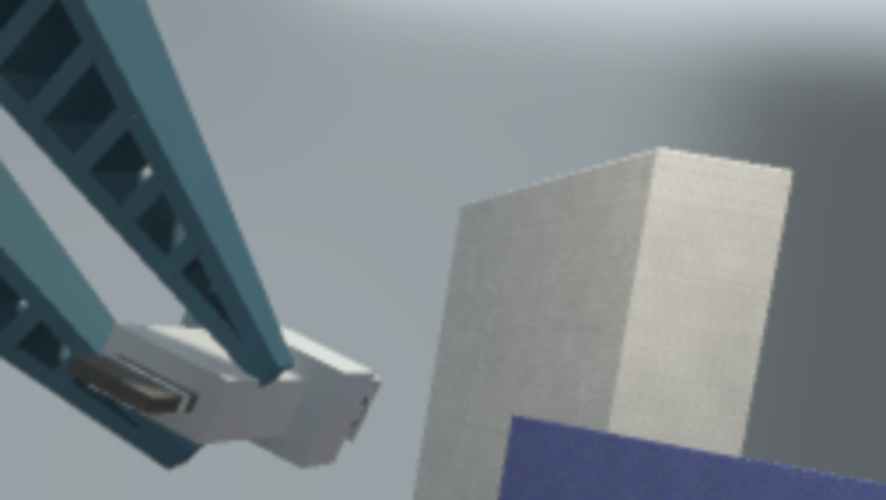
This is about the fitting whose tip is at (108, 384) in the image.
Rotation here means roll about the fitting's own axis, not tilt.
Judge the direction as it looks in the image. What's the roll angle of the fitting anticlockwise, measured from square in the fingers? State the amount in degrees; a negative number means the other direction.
25
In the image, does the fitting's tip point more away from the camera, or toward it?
toward
